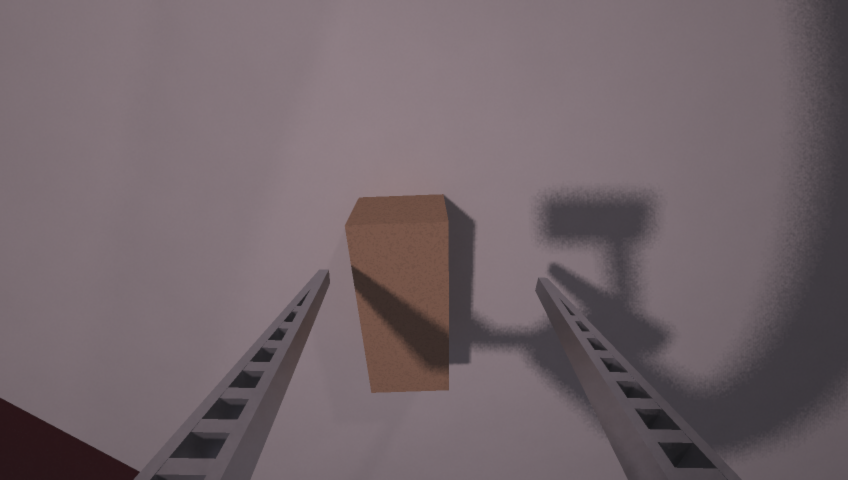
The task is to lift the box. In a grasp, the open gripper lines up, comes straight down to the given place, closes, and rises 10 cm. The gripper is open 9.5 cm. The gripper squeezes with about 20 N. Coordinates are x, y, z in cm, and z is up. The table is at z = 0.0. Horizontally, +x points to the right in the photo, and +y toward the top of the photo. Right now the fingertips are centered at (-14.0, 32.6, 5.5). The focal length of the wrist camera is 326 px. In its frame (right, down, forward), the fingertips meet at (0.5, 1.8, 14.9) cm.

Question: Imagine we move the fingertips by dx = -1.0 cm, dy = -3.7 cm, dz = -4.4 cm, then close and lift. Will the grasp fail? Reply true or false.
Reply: false

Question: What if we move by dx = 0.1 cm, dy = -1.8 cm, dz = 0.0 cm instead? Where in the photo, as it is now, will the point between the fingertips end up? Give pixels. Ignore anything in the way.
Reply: (435, 311)

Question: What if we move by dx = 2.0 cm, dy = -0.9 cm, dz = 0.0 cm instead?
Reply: (476, 296)
